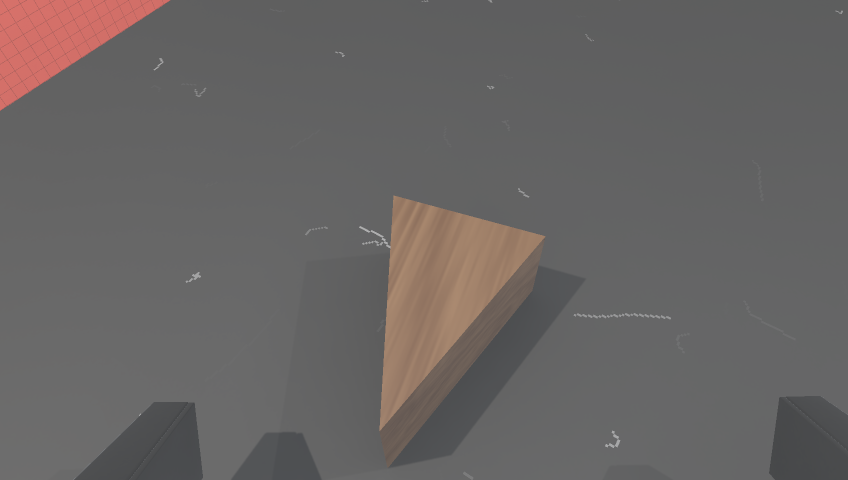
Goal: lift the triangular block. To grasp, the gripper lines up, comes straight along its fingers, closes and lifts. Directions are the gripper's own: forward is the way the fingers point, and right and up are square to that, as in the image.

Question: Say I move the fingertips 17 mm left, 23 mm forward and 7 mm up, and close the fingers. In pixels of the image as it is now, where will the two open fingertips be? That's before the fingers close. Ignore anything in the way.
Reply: (158, 355) and (645, 350)

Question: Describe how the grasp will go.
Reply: It's held firmly, and lifts cleanly.
